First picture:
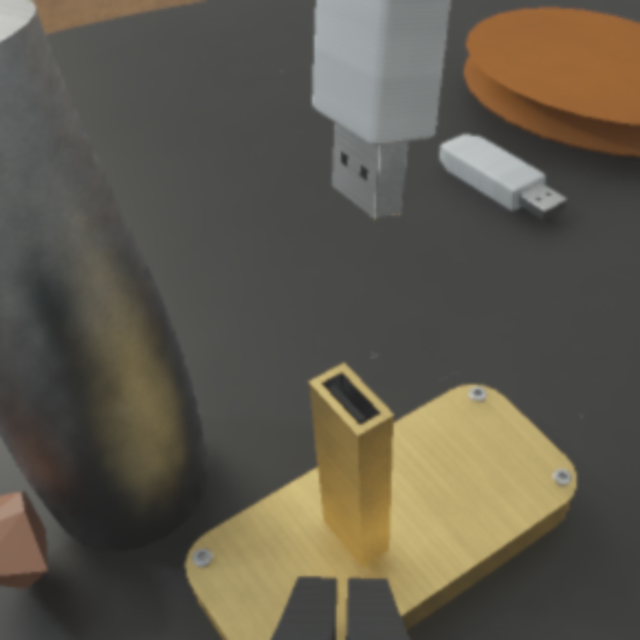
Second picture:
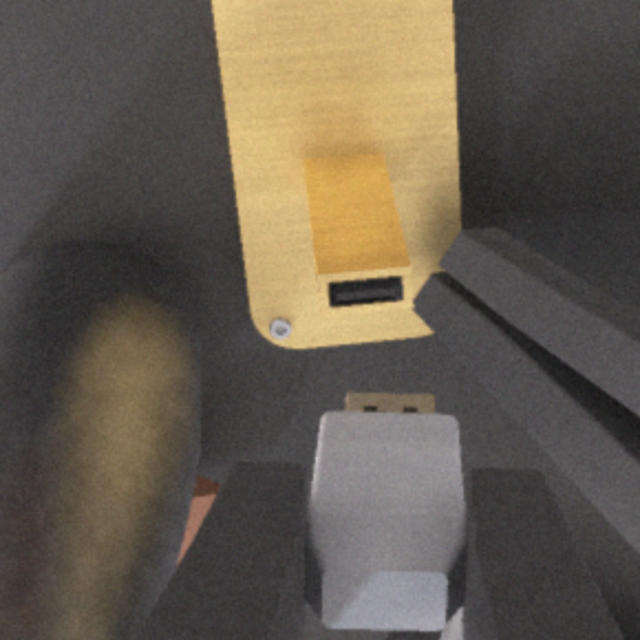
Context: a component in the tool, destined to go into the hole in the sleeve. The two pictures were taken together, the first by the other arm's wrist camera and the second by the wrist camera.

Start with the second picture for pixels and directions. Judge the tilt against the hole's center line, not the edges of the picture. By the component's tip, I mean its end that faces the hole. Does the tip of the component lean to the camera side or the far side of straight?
It leans to the far side, by 10°.

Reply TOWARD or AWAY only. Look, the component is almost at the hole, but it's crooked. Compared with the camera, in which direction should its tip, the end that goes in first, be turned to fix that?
TOWARD

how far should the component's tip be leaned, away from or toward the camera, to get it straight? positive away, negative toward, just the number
-10°

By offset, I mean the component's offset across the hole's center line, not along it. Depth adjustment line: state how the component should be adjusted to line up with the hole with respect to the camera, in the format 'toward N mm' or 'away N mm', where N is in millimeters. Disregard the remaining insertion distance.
away 3.7 mm

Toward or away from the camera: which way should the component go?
Away from the camera

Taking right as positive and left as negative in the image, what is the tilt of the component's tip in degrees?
5°

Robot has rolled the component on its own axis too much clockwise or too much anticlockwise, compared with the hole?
clockwise

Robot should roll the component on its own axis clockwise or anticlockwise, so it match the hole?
anticlockwise

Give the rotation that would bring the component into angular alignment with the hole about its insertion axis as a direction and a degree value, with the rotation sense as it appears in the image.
anticlockwise 5 deg
